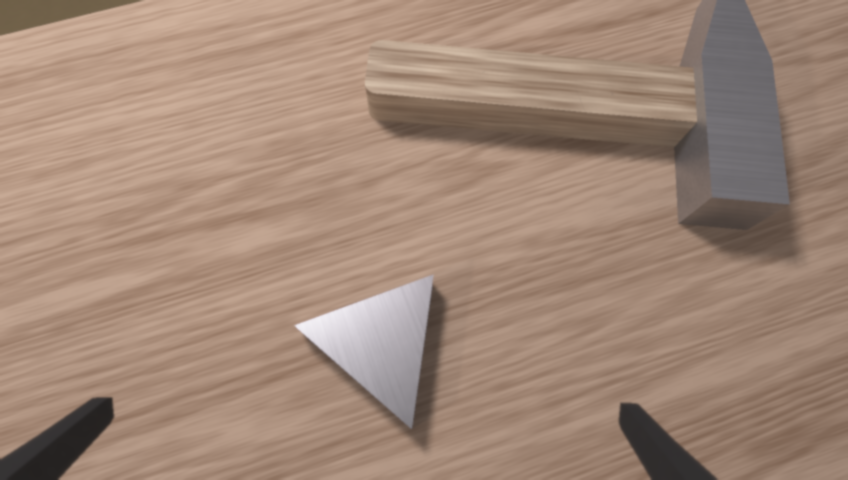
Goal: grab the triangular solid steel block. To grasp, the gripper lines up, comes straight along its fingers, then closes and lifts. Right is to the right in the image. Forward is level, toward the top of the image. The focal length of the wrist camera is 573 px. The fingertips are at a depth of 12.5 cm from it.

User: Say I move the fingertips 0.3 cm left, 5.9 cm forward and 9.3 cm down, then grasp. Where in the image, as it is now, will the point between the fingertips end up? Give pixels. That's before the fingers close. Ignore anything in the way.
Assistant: (382, 266)

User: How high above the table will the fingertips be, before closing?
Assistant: 2.5 cm

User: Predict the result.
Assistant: The fingers miss it, and close on air.

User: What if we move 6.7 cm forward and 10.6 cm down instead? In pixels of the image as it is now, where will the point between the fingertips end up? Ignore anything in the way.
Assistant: (391, 257)

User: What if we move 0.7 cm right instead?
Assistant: (400, 409)

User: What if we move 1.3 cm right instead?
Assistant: (426, 409)

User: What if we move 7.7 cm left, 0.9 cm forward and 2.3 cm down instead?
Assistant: (78, 374)
